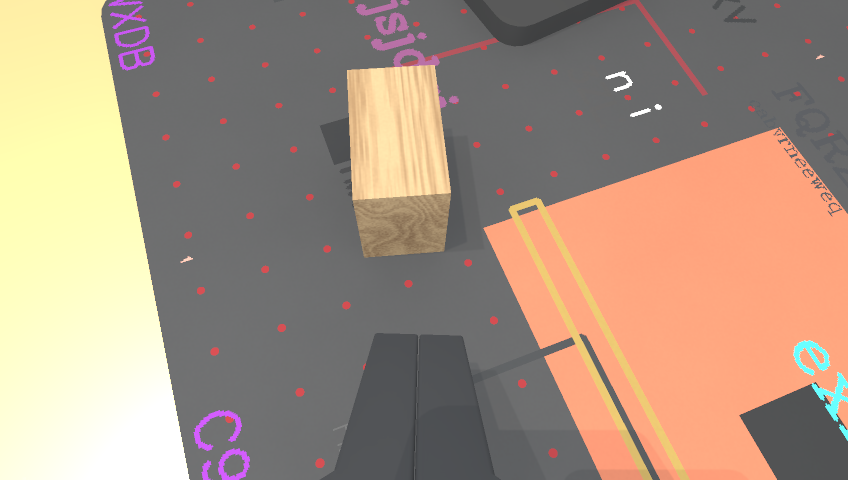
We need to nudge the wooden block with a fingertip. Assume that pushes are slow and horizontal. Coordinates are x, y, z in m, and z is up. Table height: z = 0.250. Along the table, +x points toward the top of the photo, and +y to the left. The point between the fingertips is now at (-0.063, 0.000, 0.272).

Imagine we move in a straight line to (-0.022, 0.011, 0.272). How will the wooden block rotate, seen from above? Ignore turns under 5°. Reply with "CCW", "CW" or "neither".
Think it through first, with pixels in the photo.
The push goes from (417, 386) to (373, 203).
In the photo, it goes mostly up.
The center of mass is at (397, 165). Projected to the push's height, it's at (397, 149).
The push's line passes left of the center of mass.
Pushing up, left of the center of mass, turns it clockwise.
Answer: CW

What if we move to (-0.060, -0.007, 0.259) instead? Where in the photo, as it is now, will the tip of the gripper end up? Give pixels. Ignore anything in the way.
(450, 383)

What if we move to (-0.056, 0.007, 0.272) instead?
(383, 350)

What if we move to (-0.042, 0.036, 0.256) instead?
(269, 307)
